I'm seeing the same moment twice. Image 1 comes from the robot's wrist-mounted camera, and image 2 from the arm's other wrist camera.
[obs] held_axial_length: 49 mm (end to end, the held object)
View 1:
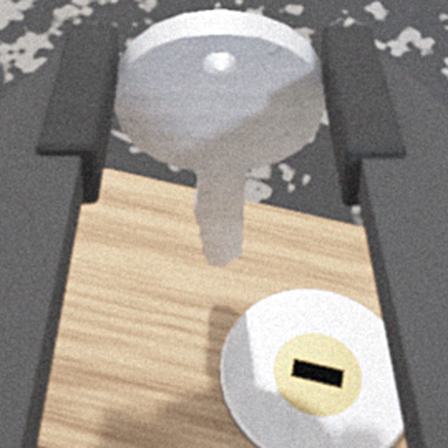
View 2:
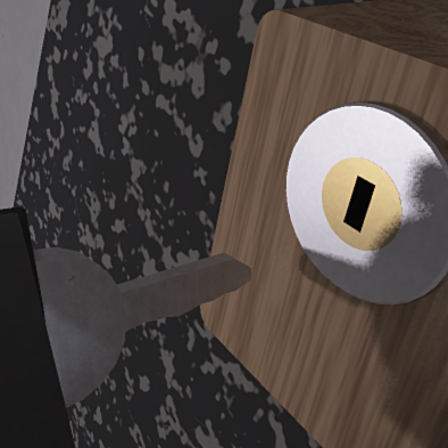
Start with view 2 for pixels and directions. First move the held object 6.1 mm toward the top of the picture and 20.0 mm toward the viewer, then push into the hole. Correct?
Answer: Not yet. Tilt the held object's rear end 4° toward the top of the picture and 3° toward the viewer, pivoting on its leading end. Turn it 11° clockwise, as seen from its rear end. Then make that move, and guide it straight in.
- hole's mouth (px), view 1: (317, 373)
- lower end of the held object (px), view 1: (217, 258)
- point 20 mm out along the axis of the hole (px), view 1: (343, 301)
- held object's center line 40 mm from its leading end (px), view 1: (220, 73)
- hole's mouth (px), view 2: (359, 204)
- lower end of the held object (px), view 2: (245, 270)
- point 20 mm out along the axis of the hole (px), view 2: (238, 228)
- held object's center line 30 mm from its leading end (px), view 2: (78, 322)
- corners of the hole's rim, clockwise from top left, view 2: (357, 174), (376, 185), (360, 232), (343, 221)
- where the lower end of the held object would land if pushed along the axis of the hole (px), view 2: (275, 263)
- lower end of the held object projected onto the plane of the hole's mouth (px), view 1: (213, 279)
